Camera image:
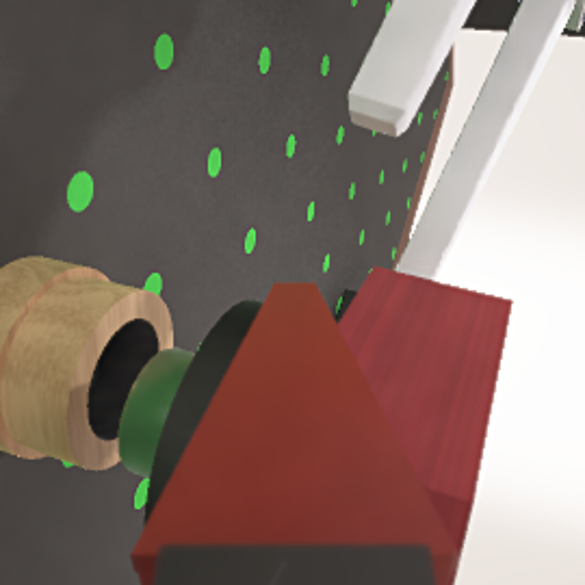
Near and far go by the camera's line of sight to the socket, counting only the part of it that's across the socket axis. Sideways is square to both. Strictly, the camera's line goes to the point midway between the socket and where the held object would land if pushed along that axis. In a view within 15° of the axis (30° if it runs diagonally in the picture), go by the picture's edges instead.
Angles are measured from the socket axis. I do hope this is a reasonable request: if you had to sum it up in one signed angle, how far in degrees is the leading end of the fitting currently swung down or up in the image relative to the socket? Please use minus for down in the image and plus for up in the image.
+2°
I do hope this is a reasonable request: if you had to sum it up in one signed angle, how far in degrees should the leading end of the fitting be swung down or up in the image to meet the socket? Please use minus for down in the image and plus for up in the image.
-2°
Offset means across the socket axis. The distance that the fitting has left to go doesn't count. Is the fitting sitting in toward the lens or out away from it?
in
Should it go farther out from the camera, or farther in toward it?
Farther out from the camera, 2.6 mm.
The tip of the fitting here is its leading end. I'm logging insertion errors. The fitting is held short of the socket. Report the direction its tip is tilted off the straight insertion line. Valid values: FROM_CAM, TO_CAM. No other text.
TO_CAM
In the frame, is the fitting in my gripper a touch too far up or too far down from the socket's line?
down
